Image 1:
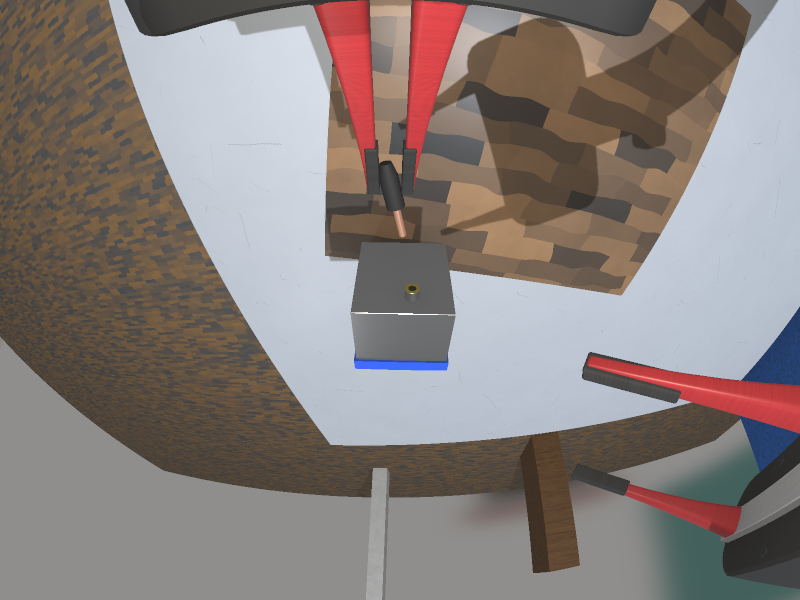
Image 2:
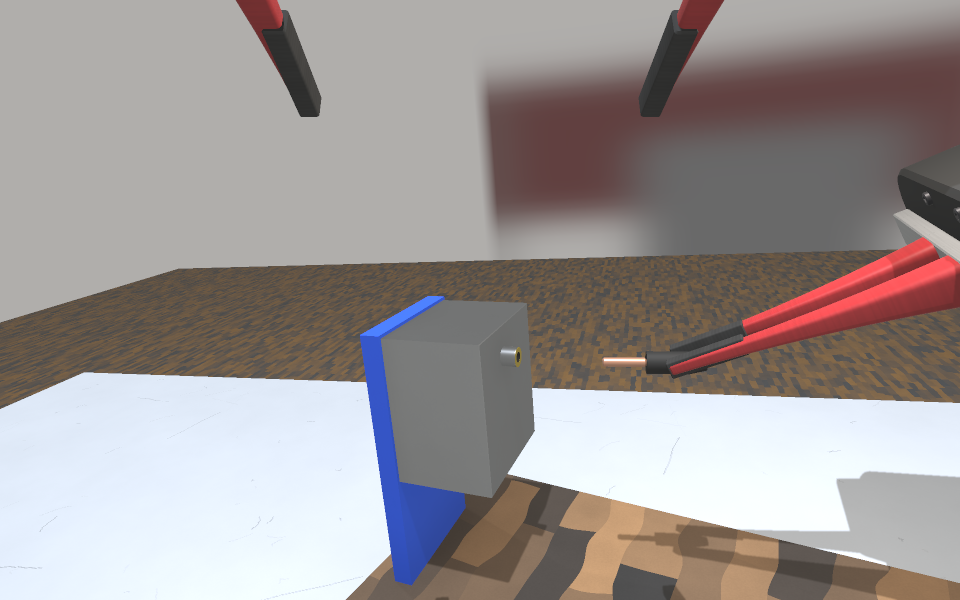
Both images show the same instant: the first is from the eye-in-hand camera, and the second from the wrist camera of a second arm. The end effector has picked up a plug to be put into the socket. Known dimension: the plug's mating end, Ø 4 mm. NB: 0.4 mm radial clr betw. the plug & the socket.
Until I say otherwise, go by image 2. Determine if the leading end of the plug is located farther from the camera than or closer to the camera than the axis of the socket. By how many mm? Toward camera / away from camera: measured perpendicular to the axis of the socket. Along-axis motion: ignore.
6.7 mm farther
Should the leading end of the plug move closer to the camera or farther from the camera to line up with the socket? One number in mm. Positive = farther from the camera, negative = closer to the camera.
-6.7
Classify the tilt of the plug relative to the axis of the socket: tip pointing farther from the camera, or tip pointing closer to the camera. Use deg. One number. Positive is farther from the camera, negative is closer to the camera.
-12
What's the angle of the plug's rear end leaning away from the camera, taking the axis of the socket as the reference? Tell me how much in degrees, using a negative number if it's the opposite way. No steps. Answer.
12
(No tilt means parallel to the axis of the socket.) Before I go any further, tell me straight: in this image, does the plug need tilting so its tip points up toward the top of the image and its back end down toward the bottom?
Yes
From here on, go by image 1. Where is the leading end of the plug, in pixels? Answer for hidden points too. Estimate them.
(402, 235)
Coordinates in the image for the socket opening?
(412, 288)
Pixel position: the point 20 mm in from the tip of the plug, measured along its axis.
(395, 203)
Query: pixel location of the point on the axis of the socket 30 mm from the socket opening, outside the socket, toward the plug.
(414, 247)
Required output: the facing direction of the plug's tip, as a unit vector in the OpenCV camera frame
[0.22, 0.71, 0.67]
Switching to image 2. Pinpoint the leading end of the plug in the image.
(602, 361)
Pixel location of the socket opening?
(518, 357)
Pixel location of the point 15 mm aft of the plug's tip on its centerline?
(638, 362)
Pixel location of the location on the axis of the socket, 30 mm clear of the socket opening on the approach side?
(585, 362)
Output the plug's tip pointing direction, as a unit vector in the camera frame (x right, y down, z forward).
[-0.98, 0.01, 0.19]
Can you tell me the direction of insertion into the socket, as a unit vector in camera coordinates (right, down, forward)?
[-0.92, -0.03, 0.39]
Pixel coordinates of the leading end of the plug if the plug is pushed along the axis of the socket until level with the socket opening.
(523, 356)
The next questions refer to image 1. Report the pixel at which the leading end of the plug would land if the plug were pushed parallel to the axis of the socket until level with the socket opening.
(401, 285)
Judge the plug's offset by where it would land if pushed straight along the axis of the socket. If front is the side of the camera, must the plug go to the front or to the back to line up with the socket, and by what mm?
To the front, 1.8 mm.
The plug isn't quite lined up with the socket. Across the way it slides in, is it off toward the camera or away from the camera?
away
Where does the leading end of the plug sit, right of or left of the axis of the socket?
Left
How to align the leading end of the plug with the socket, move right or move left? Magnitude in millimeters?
6.5 mm right
